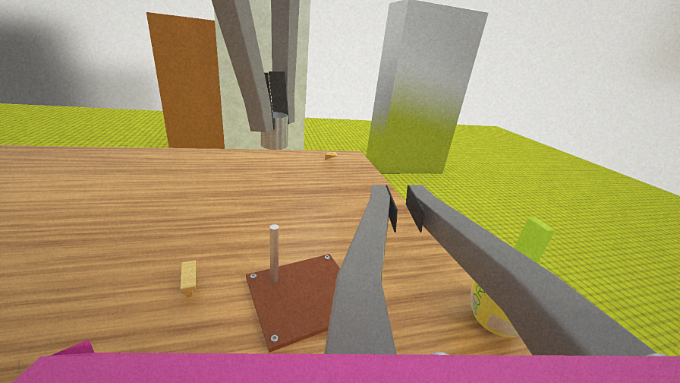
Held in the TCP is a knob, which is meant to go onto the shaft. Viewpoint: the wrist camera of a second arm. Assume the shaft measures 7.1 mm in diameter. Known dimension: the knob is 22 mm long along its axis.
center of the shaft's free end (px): x=274, y=226
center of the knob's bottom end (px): x=274, y=145
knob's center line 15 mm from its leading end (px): x=274, y=124
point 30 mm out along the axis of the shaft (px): x=274, y=194
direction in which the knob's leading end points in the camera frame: [-0.10, 0.89, 0.45]
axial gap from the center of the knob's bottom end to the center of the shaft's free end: 69.0 mm
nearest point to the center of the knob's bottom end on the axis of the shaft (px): x=274, y=145
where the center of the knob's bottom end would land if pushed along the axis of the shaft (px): x=274, y=226
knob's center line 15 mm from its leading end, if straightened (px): x=274, y=124
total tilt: 0 degrees
